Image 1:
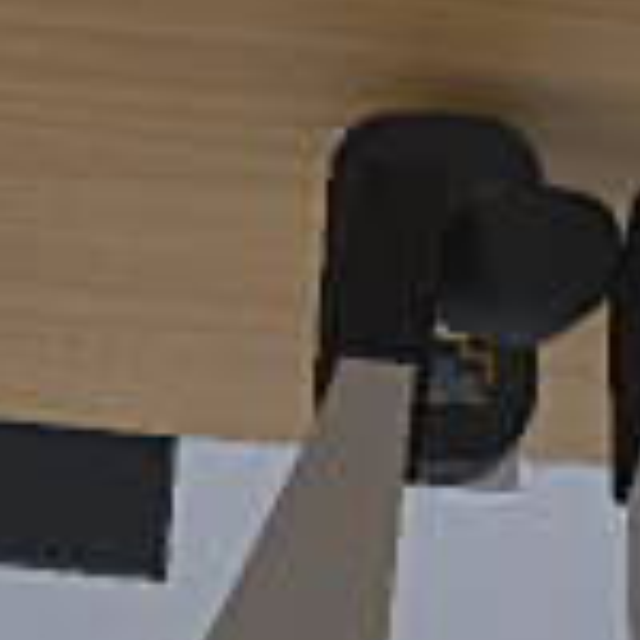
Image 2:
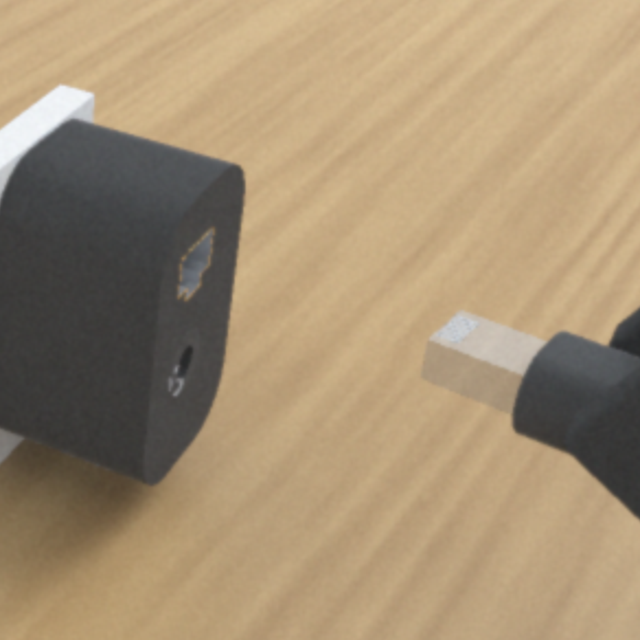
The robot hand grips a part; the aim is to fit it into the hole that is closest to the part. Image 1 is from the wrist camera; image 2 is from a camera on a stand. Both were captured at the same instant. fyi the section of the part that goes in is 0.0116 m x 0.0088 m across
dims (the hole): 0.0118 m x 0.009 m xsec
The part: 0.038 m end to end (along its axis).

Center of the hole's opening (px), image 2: (195, 262)
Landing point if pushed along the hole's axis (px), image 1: (450, 373)
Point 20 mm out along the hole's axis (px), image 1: (454, 347)
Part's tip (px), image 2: (439, 343)
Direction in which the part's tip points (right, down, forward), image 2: [-0.79, -0.32, 0.52]

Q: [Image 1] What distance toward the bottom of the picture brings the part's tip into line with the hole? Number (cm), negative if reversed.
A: 0.0
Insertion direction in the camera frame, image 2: [-0.87, -0.28, 0.41]

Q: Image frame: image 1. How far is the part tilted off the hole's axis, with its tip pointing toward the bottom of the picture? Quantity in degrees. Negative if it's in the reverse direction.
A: -2
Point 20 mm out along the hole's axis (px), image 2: (314, 299)

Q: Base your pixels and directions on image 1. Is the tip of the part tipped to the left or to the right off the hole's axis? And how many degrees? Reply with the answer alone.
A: Left, 8°

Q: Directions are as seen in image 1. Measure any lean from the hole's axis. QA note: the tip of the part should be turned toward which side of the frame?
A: Right
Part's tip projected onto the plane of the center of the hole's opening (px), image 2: (193, 265)
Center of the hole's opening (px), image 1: (446, 375)
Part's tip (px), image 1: (471, 312)
